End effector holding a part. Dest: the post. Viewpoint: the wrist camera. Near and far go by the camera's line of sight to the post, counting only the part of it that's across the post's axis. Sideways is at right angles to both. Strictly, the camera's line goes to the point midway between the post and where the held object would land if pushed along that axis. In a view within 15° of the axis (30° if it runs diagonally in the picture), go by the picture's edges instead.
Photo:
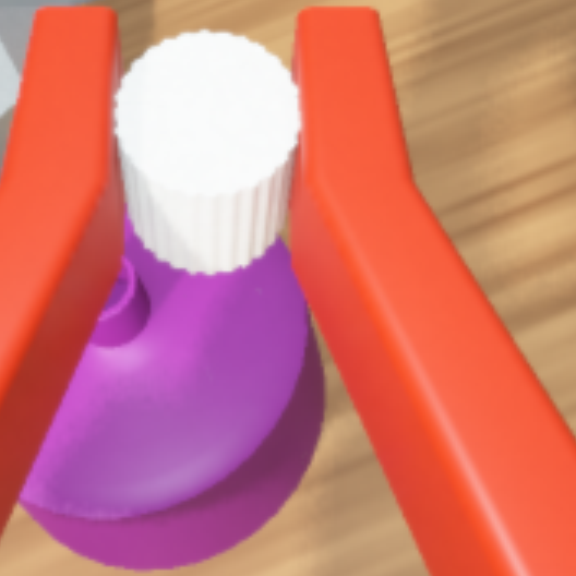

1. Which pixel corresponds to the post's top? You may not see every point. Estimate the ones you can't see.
x=97, y=283
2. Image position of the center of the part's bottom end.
x=207, y=197
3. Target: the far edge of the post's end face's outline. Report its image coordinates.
x=84, y=251
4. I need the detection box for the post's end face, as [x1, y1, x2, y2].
[58, 247, 136, 319]
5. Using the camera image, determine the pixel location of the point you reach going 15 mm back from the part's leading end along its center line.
x=207, y=136
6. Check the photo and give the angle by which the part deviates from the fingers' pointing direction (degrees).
90
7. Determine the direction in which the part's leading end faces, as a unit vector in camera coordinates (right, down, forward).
[0.00, 0.50, 0.87]
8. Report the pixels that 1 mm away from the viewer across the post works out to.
6.2
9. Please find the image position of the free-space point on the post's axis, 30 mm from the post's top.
x=33, y=167
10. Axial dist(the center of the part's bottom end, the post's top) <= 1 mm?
No
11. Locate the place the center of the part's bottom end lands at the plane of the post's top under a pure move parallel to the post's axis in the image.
x=251, y=319
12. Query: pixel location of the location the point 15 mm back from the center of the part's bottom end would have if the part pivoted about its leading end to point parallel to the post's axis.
x=181, y=121
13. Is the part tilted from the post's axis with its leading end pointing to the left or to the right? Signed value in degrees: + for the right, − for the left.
-7
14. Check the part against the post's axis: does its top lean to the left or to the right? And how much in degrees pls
7° right
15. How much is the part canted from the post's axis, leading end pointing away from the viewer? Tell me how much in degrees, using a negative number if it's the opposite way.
11
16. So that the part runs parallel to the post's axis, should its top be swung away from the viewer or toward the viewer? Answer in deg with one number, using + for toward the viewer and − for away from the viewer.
-11
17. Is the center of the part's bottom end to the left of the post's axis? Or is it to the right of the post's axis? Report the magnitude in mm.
16.8 mm right
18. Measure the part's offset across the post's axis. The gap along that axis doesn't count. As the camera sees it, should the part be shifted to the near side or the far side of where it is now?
the far side
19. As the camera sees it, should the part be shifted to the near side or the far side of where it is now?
the far side
